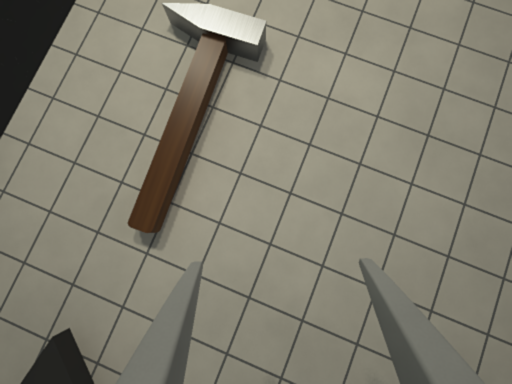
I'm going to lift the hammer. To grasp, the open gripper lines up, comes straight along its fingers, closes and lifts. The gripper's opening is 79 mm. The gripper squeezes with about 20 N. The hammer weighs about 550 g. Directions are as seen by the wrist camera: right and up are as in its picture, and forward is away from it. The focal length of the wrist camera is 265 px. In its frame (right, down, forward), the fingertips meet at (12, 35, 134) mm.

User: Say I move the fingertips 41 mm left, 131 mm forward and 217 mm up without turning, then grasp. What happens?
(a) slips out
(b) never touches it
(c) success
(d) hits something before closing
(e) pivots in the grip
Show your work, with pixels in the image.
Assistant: Open fingertips: (188, 11) and (267, 8)
Their height above the table: 27 mm
Way in: a finger hits the hammer at (187, 12).
Answer: d
